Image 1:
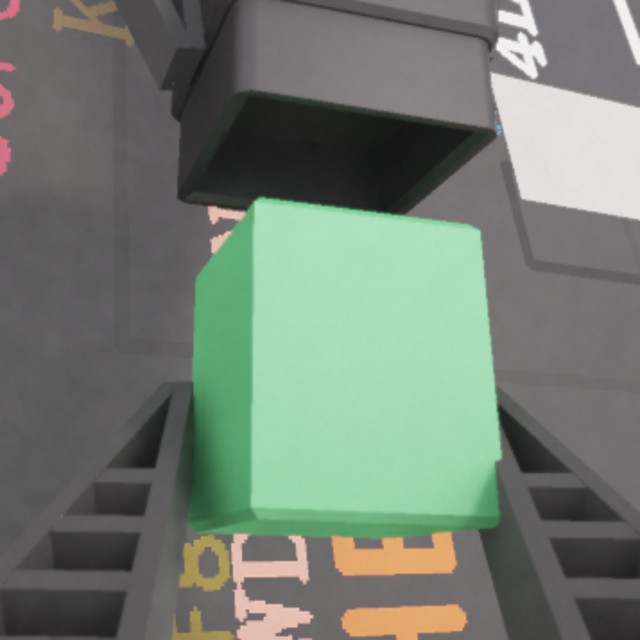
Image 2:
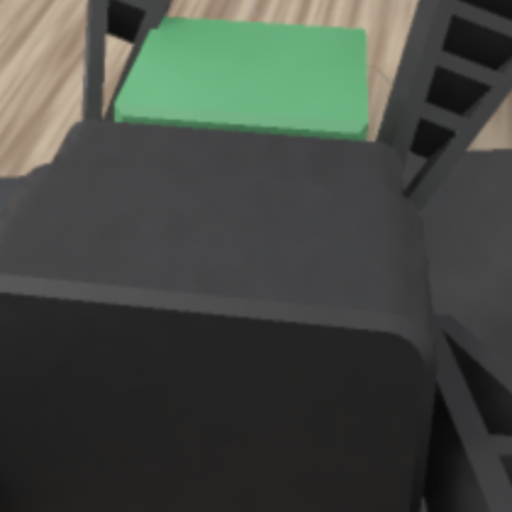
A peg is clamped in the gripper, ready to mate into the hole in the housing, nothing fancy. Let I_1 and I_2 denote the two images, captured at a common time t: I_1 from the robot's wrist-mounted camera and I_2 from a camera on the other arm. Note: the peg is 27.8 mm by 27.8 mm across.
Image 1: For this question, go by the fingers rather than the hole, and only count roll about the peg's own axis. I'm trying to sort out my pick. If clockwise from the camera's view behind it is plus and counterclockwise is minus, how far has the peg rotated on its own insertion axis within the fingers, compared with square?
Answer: 19°
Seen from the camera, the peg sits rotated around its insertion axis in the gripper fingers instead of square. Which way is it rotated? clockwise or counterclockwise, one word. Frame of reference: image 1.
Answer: clockwise
